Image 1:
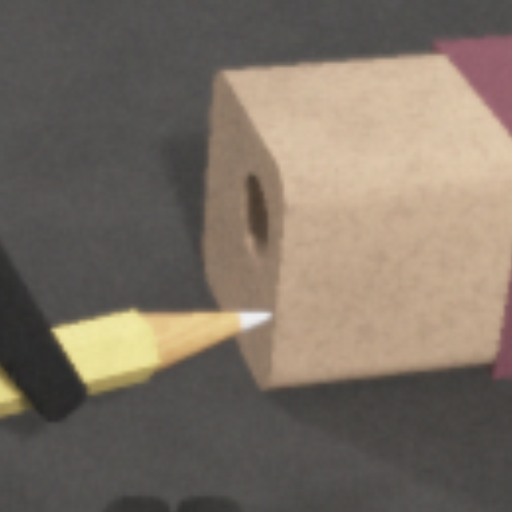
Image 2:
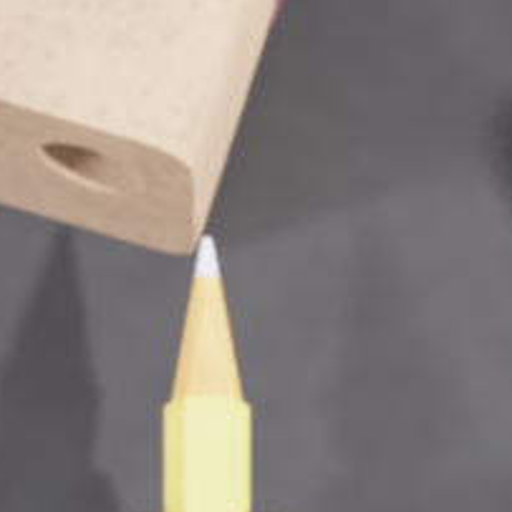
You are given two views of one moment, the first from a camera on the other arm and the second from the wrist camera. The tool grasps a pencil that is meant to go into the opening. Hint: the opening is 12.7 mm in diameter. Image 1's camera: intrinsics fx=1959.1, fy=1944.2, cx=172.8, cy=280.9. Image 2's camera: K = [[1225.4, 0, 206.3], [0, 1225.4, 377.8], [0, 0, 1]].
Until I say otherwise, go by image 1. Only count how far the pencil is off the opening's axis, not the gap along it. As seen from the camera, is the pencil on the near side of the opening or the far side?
near

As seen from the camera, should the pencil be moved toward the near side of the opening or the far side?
far

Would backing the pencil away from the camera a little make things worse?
No

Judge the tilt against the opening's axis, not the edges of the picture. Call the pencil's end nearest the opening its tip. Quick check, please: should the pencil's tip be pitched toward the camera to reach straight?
Yes

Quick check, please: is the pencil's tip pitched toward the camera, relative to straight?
No

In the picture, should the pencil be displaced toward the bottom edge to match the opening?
No

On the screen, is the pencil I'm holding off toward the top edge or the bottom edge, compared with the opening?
bottom

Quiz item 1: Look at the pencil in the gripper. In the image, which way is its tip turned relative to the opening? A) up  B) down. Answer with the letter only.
A

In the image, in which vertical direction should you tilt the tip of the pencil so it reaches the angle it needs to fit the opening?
Down

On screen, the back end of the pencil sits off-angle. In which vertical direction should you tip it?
Up
